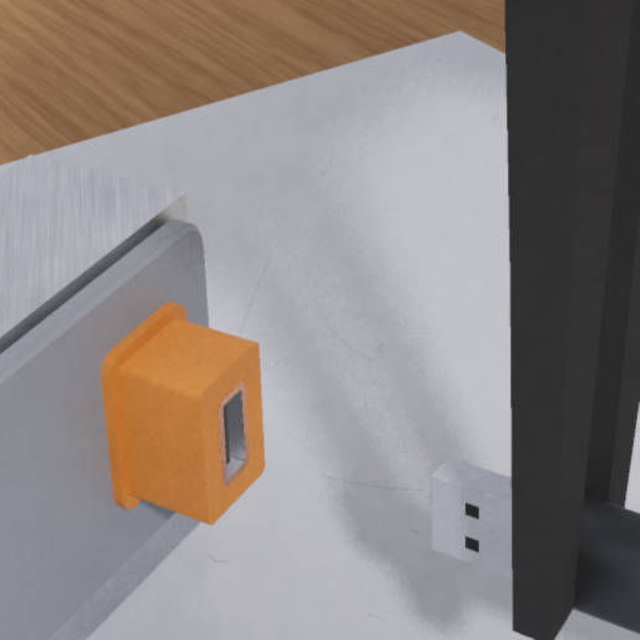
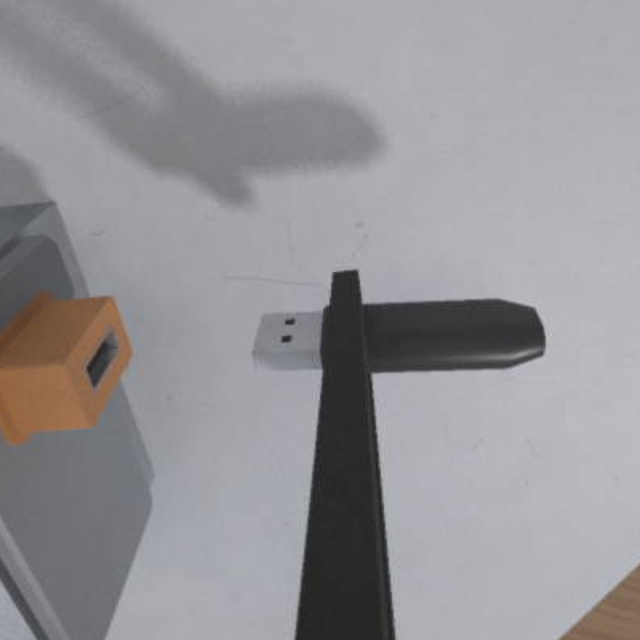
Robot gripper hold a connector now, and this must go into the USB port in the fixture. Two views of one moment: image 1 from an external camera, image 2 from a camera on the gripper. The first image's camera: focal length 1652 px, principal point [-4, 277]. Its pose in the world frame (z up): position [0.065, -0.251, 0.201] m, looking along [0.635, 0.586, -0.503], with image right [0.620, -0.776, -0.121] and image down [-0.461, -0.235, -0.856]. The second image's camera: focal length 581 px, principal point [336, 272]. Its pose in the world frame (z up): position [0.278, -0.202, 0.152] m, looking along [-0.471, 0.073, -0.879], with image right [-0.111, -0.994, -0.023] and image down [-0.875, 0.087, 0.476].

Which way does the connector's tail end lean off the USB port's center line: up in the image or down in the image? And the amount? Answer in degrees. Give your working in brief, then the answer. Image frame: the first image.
Tip at [438, 502]
20 mm back along its center line: [593, 557]
If it were straight, that would be at [595, 555]
The difference has a component of 2.5 px down in the image
At about 8.44 px/mm, that's 2.5 / 8.44 = 0.3 mm
Its tail end leans asin(0.3 / 20) = 1° that way, so its tip points up in the image
=> 1 deg down
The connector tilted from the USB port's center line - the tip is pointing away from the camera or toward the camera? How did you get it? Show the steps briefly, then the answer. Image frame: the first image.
Tip at [438, 502]
20 mm back along its center line: [593, 557]
If it were straight, that would be at [595, 555]
The difference has a component of 1.8 px toward the camera
At about 2.24 px/mm, that's 1.8 / 2.24 = 0.8 mm
Its tail end leans asin(0.8 / 20) = 2° that way, so its tip points away from the camera
=> Away
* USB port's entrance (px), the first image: [234, 434]
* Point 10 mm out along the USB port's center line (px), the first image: [299, 456]
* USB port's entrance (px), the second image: [102, 357]
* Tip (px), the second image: [258, 341]
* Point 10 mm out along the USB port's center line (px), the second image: [154, 353]
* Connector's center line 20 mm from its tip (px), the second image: [368, 337]
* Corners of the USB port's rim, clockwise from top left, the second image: [110, 328], [118, 348], [93, 389], [85, 368]
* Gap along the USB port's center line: 29.6 mm
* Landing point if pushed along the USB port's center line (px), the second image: [102, 353]
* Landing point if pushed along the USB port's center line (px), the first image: [236, 434]
